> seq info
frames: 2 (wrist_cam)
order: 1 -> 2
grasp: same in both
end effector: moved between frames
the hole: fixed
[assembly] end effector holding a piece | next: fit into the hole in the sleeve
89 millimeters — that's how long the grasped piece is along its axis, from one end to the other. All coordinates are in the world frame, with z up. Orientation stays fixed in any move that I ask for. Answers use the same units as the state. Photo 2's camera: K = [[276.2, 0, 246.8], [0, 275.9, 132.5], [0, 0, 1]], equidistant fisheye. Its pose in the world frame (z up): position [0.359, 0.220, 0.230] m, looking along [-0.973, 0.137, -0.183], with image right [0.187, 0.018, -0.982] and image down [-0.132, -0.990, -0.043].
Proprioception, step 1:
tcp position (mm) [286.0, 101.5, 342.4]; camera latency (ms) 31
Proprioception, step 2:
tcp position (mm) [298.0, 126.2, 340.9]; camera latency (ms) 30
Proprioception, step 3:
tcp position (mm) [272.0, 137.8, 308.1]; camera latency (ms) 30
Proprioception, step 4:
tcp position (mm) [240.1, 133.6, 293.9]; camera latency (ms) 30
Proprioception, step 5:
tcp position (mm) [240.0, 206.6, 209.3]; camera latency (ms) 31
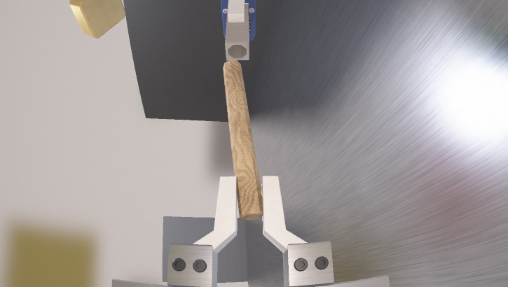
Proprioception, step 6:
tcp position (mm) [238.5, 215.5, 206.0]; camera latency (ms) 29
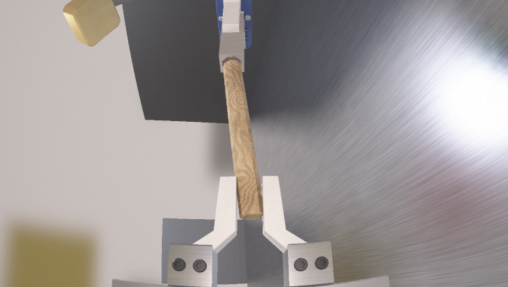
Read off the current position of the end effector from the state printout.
[238.5, 215.5, 206.0]

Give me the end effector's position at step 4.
[240.1, 133.6, 293.9]

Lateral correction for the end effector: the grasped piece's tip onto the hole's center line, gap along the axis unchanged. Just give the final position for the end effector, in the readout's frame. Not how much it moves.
[237.1, 214.9, 205.9]

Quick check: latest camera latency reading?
29 ms
